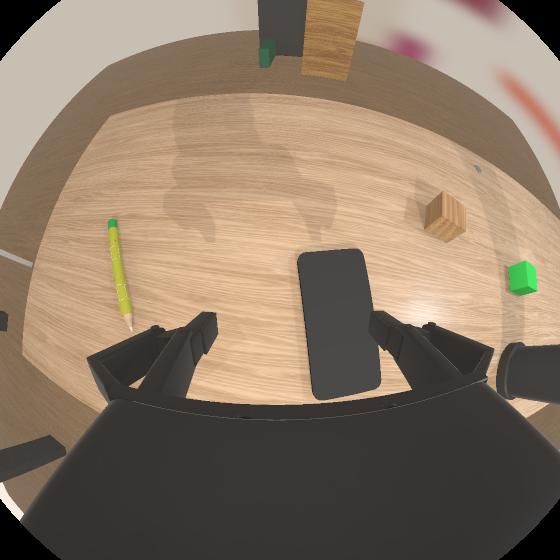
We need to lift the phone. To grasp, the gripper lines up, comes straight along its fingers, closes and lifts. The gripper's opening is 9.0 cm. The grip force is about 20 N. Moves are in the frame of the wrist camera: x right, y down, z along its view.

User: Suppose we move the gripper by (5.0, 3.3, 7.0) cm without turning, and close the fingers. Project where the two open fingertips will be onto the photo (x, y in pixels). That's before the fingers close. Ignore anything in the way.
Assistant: (295, 344) and (385, 339)

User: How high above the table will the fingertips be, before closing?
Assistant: 0.9 cm

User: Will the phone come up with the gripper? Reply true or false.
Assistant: true

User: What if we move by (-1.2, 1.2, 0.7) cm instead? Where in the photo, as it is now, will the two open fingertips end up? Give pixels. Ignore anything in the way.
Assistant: (203, 338) and (345, 339)

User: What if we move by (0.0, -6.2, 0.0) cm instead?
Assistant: (218, 217) and (367, 219)

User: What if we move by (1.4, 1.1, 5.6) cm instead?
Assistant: (252, 323) and (357, 321)

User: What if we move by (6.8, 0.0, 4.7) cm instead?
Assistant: (320, 311) and (415, 308)

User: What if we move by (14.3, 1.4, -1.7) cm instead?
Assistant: (449, 341) and (513, 326)

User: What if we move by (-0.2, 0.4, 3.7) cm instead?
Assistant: (228, 319) and (348, 318)

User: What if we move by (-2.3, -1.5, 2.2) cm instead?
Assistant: (193, 294) and (325, 294)

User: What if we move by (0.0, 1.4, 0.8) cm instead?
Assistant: (222, 342) and (362, 340)
